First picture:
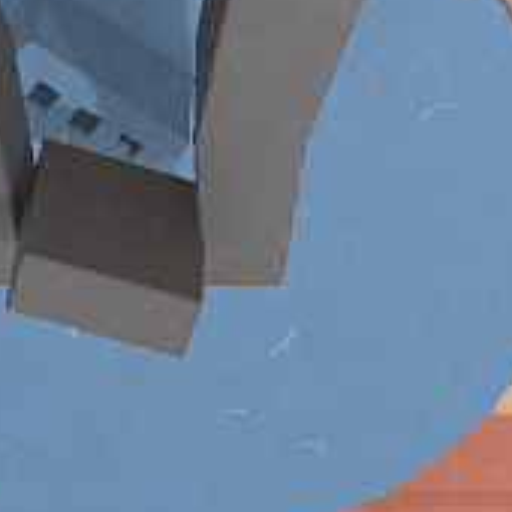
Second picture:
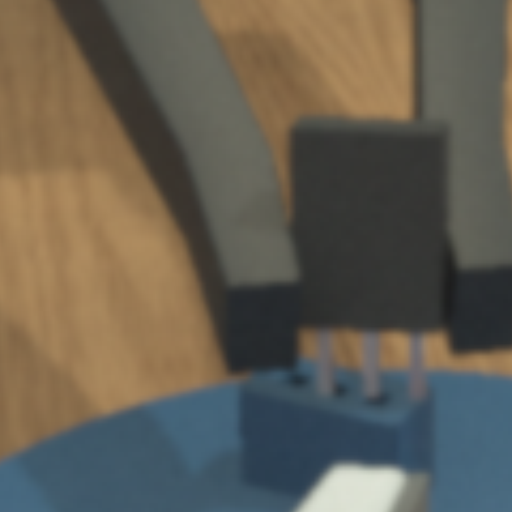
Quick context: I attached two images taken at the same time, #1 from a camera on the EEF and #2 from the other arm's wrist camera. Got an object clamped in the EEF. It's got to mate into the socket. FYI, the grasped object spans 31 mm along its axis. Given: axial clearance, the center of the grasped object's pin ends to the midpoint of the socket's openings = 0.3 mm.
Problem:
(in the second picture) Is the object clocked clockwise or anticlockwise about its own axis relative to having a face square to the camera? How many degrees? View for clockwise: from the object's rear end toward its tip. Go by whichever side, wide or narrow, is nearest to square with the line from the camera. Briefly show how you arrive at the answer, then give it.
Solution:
Across its tip, its midline runs from (319, 392) to (424, 396)
Square to the camera, that would run from (318, 394) to (425, 393)
So it's rolled about 10° clockwise
So: clockwise, 10°
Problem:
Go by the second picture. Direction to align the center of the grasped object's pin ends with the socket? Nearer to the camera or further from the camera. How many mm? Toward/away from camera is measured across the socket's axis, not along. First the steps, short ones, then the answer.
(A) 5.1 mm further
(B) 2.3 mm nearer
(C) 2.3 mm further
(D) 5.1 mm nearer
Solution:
The second picture: tip at (372, 394), socket at (336, 388)
The first picture: tip at (120, 148), socket at (84, 123)
Let g be the gap along the axis, d the offset away from the second picture's camera, and s the offset to the right in the second picture
s ≈ 3.9 mm
In the second picture it looks -0.8 mm out along the axis: 0.88 g + 0.47 d = -0.8
In the first picture it looks 1.9 mm out along the axis: 0.58 g - 0.82 d - 0.03 s = 1.9
Solving: g = 0.3 mm, d = -2.3 mm
So: C
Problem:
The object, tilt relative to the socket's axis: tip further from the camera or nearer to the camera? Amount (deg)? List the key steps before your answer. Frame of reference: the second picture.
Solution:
Tip at (372, 394)
30 mm back along its center line: (369, 129)
If it were straight, that would be at (367, 143)
The difference has a component of 16.7 px further from the camera
At about 3.56 px/mm, that's 16.7 / 3.56 = 4.7 mm
Its rear end leans asin(4.7 / 30) = 9° that way, so its tip points nearer to the camera
So: nearer, 9°
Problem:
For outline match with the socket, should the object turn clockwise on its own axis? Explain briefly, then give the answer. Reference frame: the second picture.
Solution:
Across its tip, its midline runs from (319, 392) to (424, 396)
Matched to the socket, that would run from (325, 386) to (419, 402)
So it's rolled about 19° anticlockwise
So: yes
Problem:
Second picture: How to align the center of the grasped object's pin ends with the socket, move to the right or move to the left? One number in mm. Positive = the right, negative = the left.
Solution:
-3.9
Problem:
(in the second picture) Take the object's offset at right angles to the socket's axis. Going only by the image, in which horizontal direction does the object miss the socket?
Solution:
Rightward
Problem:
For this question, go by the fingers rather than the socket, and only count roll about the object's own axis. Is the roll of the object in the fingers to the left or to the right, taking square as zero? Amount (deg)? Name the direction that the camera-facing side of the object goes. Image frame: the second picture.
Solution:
left, 19°
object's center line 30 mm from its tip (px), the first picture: (104, 303)
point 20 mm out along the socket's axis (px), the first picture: (65, 247)
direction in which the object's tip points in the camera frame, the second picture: [-0.04, 0.95, 0.30]
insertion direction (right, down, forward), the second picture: [-0.06, 0.89, 0.45]
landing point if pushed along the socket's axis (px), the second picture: (372, 396)
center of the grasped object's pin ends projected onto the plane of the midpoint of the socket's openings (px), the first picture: (120, 146)
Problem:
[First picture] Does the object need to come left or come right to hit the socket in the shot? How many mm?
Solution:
Left, 3.9 mm
